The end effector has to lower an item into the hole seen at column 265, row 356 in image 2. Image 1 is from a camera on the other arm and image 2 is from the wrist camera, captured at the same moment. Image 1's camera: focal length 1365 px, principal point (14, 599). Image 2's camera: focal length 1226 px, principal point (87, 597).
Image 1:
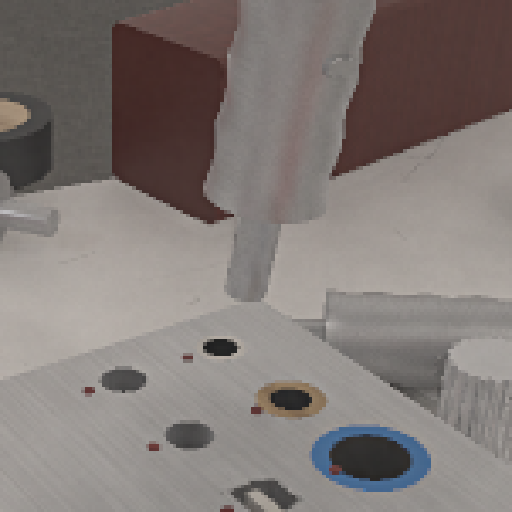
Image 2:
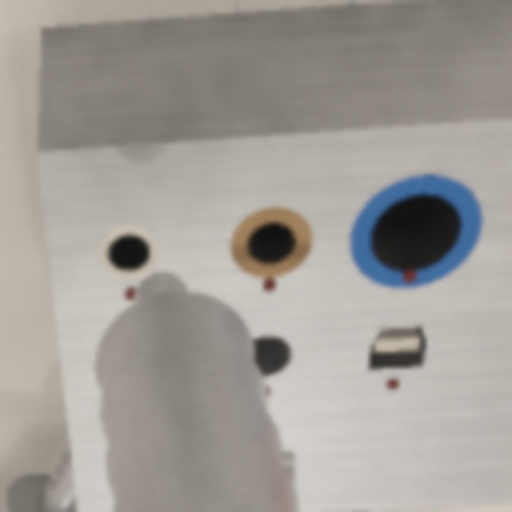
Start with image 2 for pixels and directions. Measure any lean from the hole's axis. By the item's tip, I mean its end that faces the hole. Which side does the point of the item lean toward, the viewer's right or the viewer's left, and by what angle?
The viewer's left, 4°

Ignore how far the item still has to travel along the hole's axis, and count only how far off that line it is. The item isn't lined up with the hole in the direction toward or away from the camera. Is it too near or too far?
Too near

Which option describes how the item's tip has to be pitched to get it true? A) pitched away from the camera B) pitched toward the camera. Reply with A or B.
B

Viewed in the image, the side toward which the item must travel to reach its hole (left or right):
Right

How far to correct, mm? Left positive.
-13.4 mm
